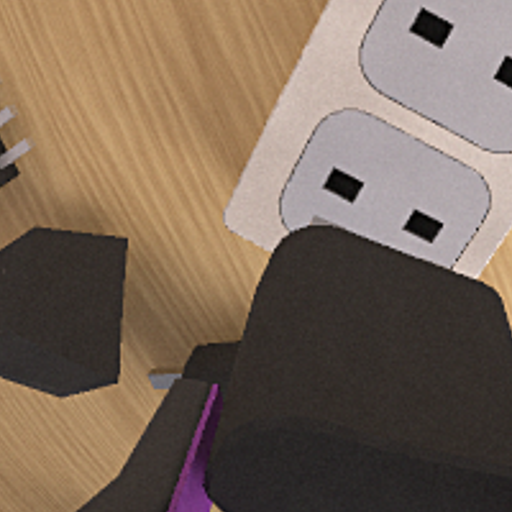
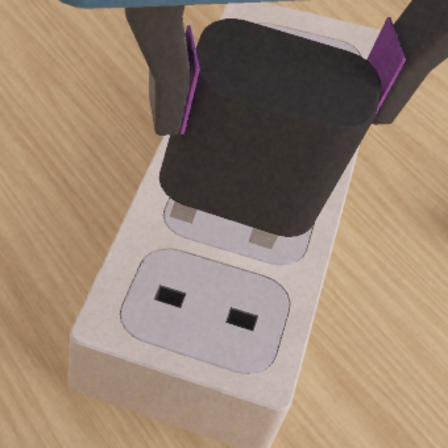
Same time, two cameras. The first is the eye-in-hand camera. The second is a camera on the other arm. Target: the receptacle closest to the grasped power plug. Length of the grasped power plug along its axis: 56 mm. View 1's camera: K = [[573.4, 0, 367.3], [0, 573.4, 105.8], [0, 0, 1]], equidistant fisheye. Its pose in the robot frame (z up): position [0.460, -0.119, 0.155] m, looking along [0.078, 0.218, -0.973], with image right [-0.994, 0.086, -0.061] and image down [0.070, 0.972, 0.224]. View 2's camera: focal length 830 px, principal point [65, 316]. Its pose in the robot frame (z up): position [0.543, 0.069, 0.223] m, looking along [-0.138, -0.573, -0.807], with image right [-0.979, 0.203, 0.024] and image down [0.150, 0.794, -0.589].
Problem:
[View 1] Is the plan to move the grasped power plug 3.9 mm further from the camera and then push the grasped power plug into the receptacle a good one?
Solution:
No. Tilt the grasped power plug's rear end 3 deg to the left and 6 deg nearer to the camera, pivoting on its tip. Turn it 3 deg clockwise, as seen from its rear end. Then make that move, and slide it straight in.

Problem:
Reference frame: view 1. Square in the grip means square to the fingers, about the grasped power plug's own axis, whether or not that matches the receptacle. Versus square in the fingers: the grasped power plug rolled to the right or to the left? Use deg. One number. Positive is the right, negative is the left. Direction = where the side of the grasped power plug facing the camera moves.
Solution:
+24
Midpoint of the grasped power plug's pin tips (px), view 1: [379, 249]
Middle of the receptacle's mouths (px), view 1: [383, 206]
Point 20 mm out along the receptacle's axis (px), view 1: [380, 243]
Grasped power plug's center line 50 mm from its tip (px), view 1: [382, 470]
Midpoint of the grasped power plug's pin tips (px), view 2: [221, 228]
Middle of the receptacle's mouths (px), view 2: [205, 307]
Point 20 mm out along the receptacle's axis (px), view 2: [217, 264]
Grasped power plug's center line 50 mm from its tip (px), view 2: [278, 91]
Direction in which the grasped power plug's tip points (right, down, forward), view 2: [-0.09, 0.50, 0.86]
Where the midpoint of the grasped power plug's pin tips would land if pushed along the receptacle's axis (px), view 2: [203, 297]
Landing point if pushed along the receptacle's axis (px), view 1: [384, 191]

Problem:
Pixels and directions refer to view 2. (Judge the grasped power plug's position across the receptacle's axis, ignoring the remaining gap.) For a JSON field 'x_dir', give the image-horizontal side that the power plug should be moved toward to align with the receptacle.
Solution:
right
